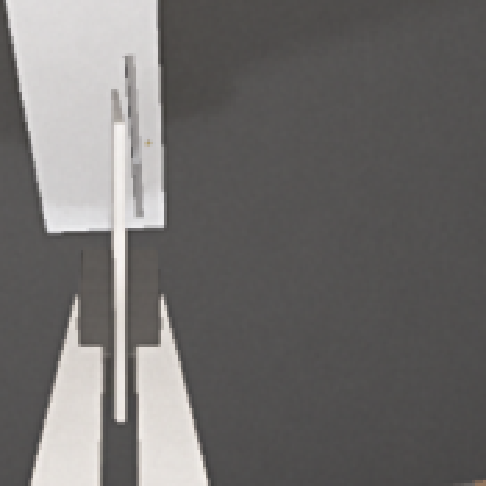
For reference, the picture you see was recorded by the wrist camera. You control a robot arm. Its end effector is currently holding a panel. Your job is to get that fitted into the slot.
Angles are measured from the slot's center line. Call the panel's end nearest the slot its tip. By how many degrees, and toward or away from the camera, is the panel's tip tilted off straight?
26 degrees, away from the camera.
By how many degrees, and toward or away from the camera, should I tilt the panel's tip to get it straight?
26 degrees, toward the camera.
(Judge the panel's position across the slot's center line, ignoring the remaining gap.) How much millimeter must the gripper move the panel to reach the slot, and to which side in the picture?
6.9 mm to the right
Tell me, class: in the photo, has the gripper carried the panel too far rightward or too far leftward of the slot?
It has carried it too far leftward.
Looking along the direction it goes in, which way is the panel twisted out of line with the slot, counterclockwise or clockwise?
It's twisted 4° clockwise out of line.
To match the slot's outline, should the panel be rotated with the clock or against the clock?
against
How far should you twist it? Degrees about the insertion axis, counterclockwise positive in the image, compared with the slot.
+4
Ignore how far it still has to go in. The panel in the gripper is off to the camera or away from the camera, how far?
Away from the camera, 7.7 mm.
